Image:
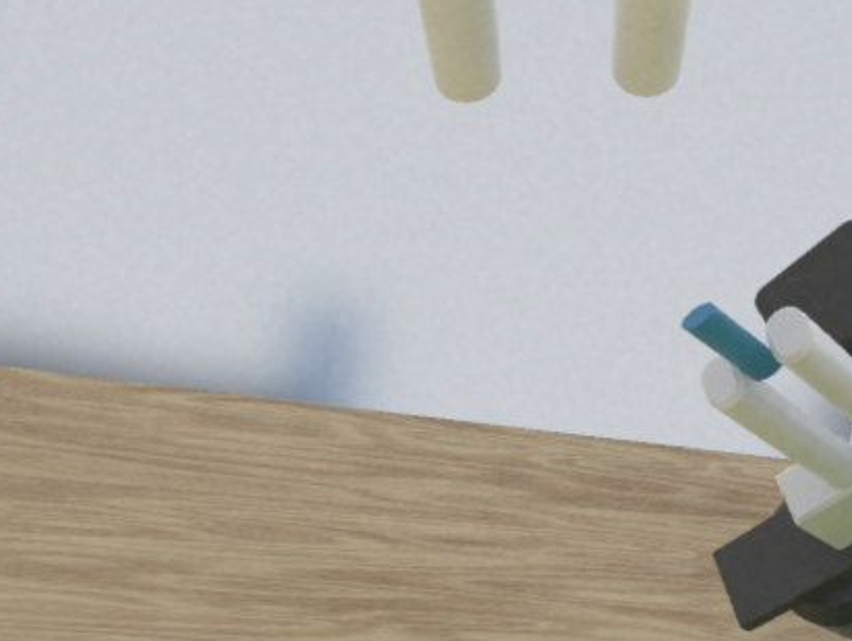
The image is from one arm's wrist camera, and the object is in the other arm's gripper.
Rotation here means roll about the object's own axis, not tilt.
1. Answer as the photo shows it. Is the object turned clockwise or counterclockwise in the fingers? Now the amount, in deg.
clockwise, 5°
